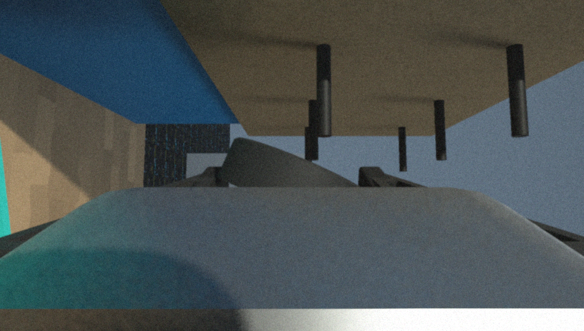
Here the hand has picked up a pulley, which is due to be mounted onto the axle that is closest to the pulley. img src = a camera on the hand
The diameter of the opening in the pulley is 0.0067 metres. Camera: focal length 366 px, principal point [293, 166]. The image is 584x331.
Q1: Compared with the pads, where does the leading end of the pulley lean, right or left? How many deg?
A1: 23° right
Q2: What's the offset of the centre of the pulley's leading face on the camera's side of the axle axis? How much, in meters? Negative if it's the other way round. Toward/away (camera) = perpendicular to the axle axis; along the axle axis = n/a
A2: 0.0013
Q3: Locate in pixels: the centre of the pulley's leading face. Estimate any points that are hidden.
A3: [300, 166]
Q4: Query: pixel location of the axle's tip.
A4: [324, 136]
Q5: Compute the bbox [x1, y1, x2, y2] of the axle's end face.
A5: [316, 134, 331, 137]
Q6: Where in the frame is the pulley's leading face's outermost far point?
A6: [302, 173]
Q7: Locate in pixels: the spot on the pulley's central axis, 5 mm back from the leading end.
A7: [295, 179]
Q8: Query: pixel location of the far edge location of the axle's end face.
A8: [324, 137]
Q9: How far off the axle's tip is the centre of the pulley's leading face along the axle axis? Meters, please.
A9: 0.0111 m
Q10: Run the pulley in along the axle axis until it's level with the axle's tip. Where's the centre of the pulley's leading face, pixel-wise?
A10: [300, 135]
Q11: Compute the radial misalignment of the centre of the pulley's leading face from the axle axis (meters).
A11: 0.0085
